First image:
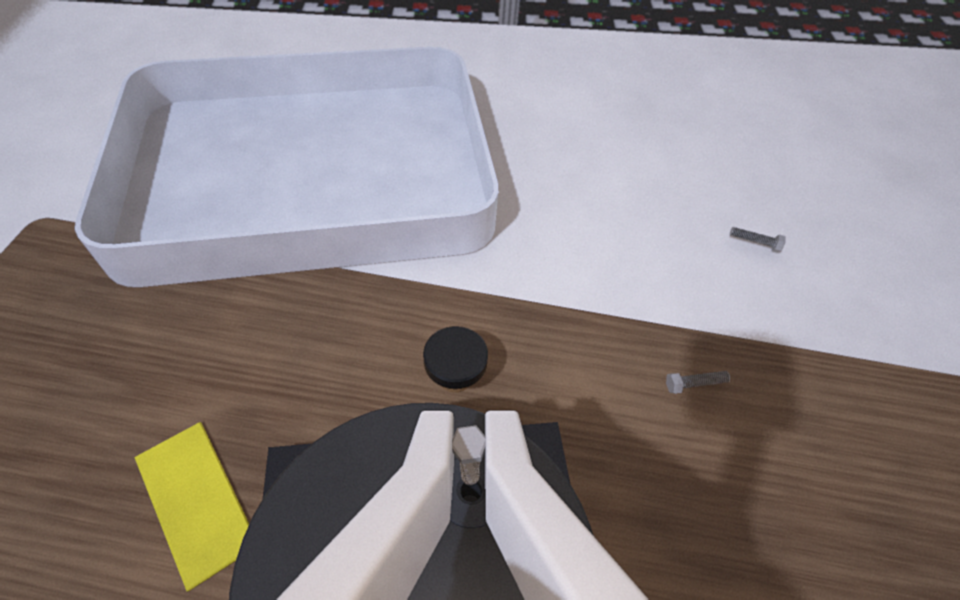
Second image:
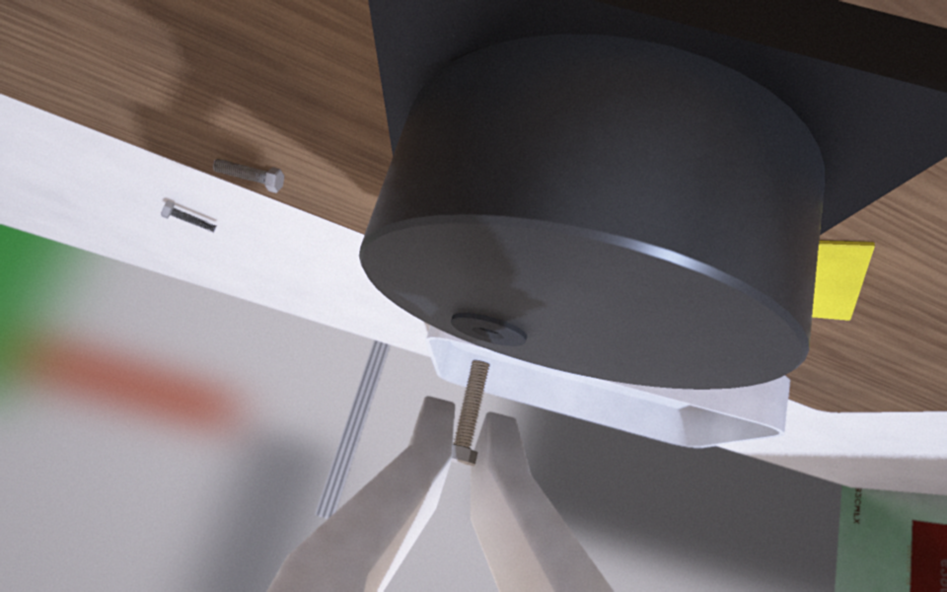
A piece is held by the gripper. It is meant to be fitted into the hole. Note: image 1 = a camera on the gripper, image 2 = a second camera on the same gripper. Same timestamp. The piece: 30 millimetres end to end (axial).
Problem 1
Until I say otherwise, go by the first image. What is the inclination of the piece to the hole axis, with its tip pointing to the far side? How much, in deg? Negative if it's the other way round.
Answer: 1
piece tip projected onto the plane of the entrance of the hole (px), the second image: (488, 334)
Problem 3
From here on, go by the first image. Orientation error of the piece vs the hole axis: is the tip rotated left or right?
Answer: right
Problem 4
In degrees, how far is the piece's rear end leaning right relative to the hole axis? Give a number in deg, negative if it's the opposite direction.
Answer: -2
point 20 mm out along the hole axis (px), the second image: (470, 396)
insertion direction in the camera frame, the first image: [-0.04, 0.59, 0.81]
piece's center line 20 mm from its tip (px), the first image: (469, 454)
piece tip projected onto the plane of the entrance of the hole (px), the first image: (469, 485)
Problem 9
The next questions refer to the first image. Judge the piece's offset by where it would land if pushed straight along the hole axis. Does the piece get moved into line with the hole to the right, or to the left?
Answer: right
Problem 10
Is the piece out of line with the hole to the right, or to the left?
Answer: left
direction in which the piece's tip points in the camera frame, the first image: [0.00, 0.57, 0.82]
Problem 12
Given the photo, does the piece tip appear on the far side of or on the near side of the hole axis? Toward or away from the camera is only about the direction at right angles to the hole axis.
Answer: far side
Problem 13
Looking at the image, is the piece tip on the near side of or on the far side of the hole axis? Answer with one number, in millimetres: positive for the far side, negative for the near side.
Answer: 1.4
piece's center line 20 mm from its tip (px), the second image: (466, 427)
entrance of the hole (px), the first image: (471, 489)
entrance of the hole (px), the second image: (487, 333)
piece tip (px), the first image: (470, 475)
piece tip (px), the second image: (481, 362)
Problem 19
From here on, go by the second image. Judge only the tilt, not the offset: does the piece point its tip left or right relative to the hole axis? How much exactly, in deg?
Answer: 2 deg left
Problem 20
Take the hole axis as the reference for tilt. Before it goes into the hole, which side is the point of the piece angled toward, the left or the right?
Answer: It's angled toward the left.
